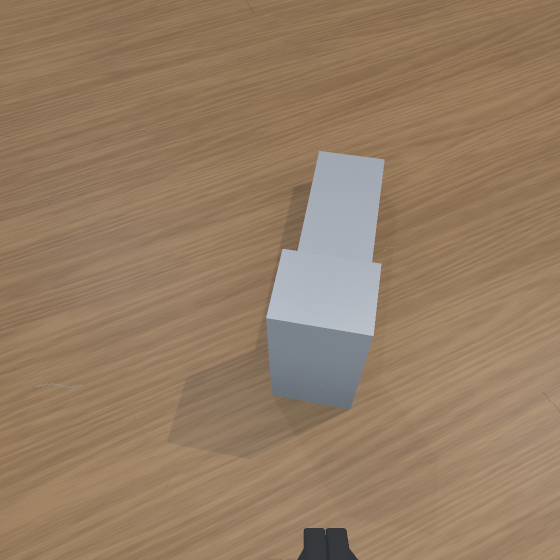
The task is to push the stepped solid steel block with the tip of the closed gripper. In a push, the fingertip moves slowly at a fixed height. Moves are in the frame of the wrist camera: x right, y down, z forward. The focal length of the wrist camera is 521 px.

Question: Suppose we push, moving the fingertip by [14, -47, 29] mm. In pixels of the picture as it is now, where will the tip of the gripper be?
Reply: [359, 352]

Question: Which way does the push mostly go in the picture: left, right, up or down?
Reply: up

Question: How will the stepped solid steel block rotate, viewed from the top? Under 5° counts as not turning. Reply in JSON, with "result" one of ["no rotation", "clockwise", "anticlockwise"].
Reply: {"result": "anticlockwise"}

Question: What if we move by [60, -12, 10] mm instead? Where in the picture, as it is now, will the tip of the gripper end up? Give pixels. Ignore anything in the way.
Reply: [532, 484]

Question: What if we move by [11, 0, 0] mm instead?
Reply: [365, 543]
